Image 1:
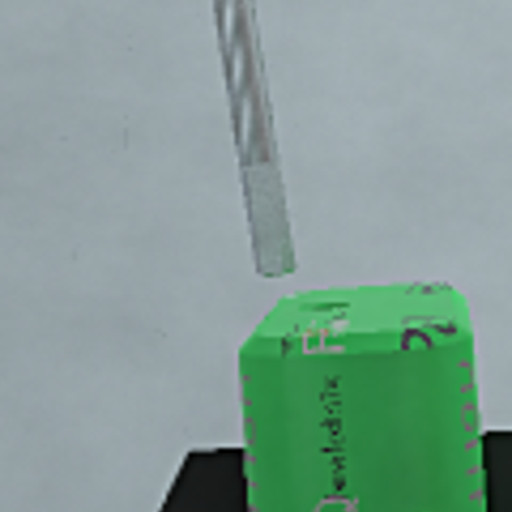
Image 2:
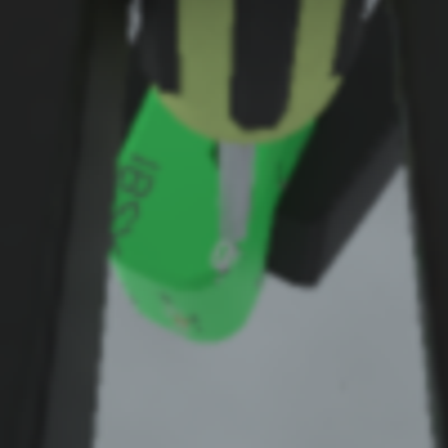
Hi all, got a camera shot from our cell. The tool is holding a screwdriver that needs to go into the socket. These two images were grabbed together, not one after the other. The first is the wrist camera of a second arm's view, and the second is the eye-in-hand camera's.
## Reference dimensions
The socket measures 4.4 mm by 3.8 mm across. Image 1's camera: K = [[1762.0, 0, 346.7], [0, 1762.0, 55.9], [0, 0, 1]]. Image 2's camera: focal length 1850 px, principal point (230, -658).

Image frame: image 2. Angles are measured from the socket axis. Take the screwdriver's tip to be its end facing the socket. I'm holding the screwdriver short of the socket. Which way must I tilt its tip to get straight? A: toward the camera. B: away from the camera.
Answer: A
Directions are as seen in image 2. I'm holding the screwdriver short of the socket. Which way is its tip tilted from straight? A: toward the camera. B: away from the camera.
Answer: B
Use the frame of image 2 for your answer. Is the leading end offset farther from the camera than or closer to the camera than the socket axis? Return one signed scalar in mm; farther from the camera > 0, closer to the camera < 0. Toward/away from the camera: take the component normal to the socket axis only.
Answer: -9.2
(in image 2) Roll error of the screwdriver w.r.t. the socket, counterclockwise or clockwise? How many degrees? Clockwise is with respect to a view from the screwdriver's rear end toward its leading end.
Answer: Hard to tell from this view: probably between 17° counterclockwise and 51° counterclockwise. I'd look again from closer, or from another side.
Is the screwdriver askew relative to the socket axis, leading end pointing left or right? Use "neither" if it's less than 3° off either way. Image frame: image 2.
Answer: left
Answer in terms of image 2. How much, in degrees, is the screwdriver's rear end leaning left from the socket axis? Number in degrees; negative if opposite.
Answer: -5
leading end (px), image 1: (277, 273)
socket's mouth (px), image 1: (324, 306)
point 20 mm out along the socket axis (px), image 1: (307, 70)
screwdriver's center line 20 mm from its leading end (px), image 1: (241, 52)
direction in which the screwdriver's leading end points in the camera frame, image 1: [0.16, 0.99, -0.01]
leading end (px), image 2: (232, 228)
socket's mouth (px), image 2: (227, 151)
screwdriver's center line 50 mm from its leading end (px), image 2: (241, 90)
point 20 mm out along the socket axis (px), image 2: (213, 97)
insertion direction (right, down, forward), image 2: [0.08, 0.64, 0.76]
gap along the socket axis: 2.3 mm
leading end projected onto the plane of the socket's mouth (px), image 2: (234, 233)
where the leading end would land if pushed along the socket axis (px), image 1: (278, 299)
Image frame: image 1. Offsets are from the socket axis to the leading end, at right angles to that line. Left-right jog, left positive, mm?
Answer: -3.9 mm
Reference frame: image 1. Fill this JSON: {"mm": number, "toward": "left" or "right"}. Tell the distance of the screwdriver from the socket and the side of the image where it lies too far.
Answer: {"mm": 3.9, "toward": "left"}
